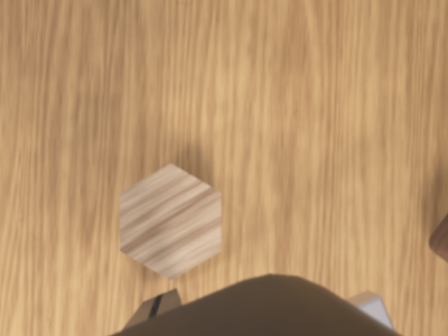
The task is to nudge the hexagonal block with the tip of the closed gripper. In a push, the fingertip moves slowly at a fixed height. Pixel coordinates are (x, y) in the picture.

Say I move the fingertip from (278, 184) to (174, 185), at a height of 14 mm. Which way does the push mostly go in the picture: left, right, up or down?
left

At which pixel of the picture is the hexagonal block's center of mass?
(171, 220)

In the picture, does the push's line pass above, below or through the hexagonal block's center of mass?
Above it

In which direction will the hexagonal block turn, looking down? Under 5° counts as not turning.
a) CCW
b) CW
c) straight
a
